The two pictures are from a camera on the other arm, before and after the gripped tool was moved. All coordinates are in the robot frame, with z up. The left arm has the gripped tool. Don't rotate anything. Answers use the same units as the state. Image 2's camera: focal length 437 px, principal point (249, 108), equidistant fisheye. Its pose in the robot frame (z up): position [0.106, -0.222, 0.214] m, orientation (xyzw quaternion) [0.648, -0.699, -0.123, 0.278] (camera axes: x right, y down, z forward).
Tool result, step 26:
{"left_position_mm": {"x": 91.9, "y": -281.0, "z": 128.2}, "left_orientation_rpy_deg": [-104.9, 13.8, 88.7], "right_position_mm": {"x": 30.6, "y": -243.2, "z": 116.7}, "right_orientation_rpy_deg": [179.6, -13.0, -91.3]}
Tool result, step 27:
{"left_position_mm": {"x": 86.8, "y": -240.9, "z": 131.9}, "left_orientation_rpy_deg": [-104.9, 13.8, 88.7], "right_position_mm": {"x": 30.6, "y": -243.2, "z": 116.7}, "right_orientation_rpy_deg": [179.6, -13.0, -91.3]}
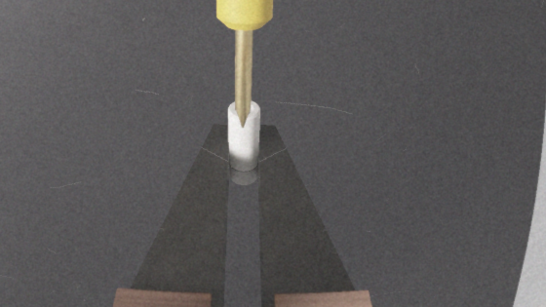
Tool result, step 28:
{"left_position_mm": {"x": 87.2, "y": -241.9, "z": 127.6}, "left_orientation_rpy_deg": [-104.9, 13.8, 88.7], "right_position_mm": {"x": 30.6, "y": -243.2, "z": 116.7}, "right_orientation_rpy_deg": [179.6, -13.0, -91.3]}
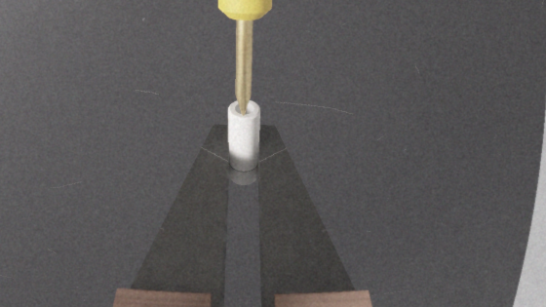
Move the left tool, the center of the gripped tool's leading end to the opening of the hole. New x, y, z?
{"x": 87.3, "y": -242.8, "z": 124.8}
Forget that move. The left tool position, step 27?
{"x": 86.8, "y": -240.9, "z": 131.9}
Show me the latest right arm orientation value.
[179.6, -13.0, -91.3]
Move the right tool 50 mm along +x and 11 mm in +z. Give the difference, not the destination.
{"x": 50.0, "y": 0.0, "z": 11.0}
